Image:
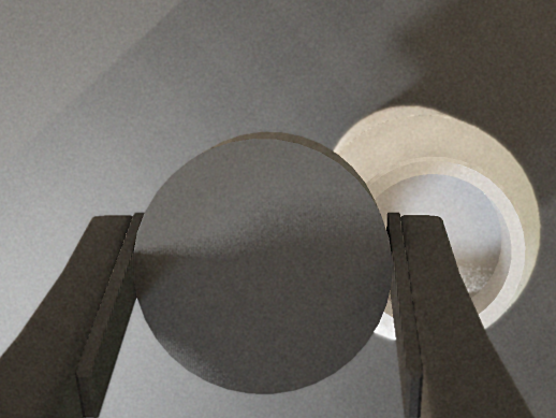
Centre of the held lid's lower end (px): (269, 245)
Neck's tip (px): (432, 251)
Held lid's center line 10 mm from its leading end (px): (264, 261)
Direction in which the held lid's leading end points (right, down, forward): [0.00, -0.08, 1.00]
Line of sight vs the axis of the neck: 12°
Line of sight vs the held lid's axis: 12°
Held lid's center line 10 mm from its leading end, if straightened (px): (261, 260)
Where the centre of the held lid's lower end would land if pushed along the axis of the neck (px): (275, 236)
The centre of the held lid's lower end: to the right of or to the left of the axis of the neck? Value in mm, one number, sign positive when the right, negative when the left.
-23.1
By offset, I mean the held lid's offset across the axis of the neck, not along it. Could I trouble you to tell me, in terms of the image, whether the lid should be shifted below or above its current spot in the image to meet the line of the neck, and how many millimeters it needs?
Below, 2.1 mm
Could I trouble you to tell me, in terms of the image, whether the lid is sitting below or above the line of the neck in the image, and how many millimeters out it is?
Above, 2.1 mm
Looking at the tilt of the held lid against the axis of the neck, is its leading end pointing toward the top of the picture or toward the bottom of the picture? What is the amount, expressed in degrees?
0°
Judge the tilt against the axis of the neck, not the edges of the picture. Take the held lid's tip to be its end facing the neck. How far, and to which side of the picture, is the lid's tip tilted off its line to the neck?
3° to the left
